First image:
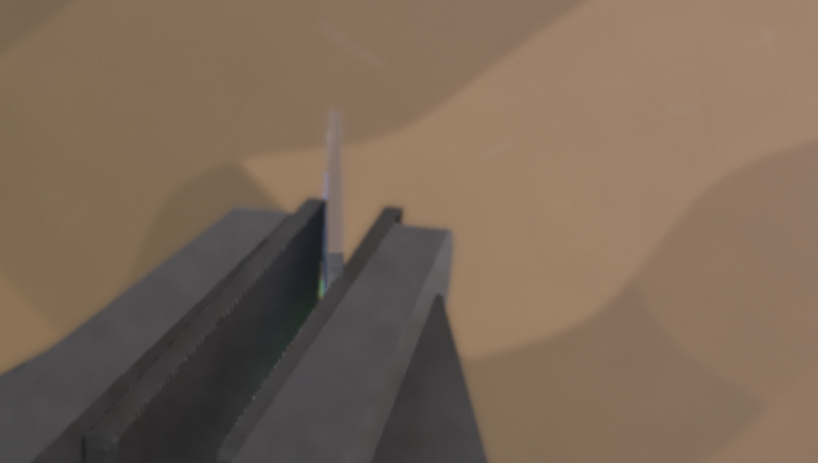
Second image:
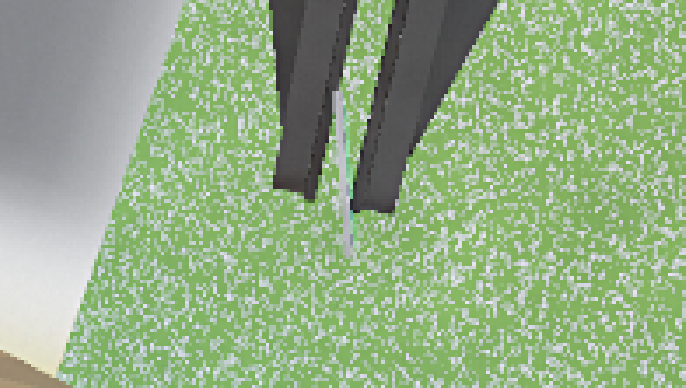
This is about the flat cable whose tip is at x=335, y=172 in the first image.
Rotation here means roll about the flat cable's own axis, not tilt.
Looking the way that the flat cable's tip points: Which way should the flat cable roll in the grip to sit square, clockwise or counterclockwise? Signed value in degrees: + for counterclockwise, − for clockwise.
16
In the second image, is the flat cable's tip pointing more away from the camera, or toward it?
Toward
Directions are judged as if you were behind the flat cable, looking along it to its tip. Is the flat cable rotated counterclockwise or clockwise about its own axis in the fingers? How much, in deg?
16° clockwise
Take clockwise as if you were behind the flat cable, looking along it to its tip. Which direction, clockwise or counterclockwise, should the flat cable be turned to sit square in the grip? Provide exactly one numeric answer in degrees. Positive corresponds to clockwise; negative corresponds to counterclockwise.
-16
